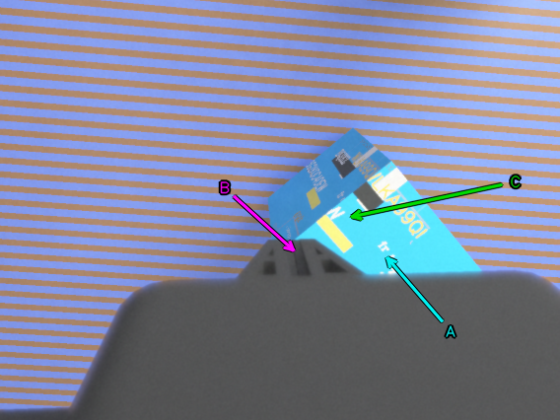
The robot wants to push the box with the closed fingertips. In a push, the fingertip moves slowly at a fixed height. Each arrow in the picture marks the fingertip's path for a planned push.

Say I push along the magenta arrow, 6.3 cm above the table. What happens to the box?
It slides, and turns counterclockwise by about 15° (seen from above).
